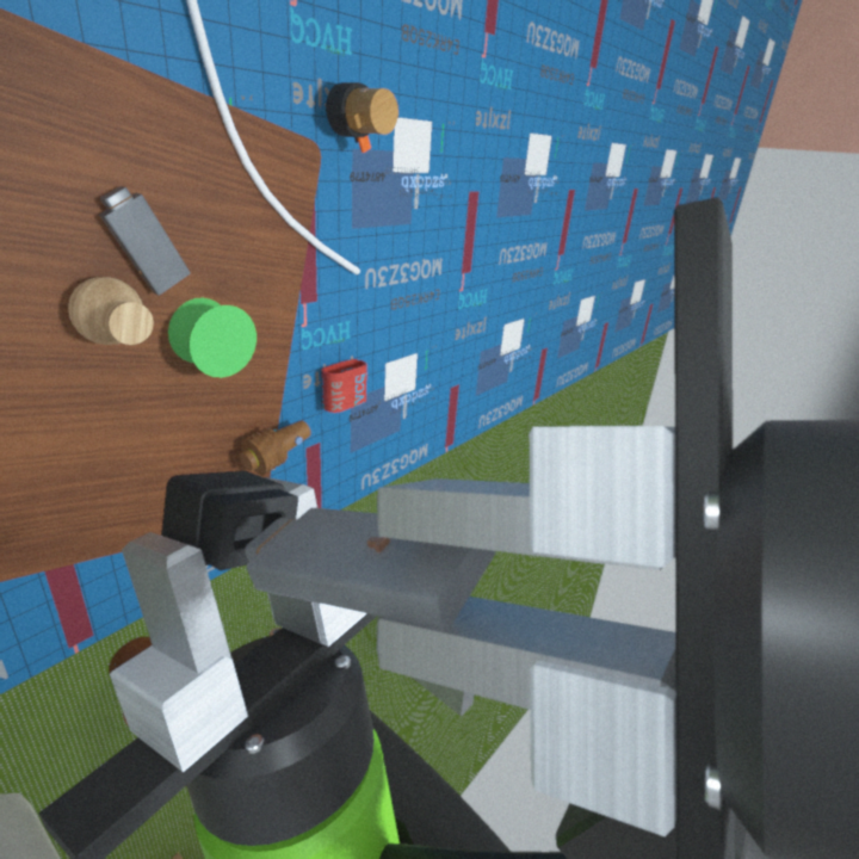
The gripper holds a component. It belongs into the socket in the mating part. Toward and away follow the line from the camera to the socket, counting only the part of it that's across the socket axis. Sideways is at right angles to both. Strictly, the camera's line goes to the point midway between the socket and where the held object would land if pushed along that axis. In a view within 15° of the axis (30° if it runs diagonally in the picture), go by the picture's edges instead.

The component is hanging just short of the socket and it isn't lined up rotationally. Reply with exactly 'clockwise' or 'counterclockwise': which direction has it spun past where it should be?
counterclockwise

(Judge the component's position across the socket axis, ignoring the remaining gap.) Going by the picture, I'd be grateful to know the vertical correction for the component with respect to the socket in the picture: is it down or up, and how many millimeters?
Up, 2 mm

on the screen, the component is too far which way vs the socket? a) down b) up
a

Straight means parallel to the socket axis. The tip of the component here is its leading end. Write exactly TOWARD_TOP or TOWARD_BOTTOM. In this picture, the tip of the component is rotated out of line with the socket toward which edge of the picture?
TOWARD_BOTTOM

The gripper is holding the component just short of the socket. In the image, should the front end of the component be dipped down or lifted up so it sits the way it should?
up

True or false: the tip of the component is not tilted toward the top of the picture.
True

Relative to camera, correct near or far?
Far

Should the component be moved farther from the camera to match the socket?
Yes

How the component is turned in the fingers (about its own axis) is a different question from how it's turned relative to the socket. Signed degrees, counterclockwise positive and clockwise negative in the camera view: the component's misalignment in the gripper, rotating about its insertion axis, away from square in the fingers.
27°
